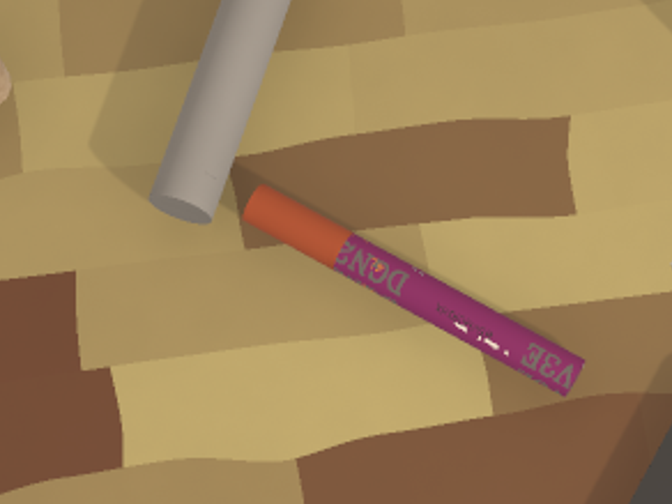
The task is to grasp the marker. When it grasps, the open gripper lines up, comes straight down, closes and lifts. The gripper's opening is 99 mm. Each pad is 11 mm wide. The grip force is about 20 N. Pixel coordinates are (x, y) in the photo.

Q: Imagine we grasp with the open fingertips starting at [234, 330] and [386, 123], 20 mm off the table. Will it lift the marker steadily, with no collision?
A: No.
